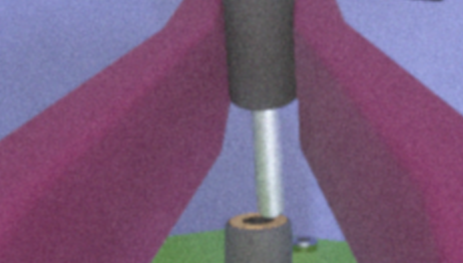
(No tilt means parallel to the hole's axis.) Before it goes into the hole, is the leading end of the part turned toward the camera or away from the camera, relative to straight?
away
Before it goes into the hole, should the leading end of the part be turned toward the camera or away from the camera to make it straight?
toward
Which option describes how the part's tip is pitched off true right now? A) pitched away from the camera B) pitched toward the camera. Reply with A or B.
A
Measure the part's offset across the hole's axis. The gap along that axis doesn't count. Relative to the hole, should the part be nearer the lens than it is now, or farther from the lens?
Farther
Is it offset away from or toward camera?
Toward
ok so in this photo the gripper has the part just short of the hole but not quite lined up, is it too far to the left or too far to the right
too far to the right
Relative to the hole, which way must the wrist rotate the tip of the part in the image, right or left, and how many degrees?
Left, 3 degrees
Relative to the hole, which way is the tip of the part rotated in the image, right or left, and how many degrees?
Right, 3 degrees
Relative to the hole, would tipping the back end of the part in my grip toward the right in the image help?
Yes
